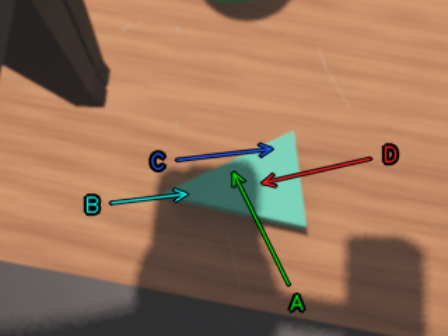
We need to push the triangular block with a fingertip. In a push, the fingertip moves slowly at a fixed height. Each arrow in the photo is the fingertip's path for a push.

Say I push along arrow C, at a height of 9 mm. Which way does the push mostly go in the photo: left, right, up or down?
right

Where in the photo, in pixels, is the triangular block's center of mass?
[254, 186]

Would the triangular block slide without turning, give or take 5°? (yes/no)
no
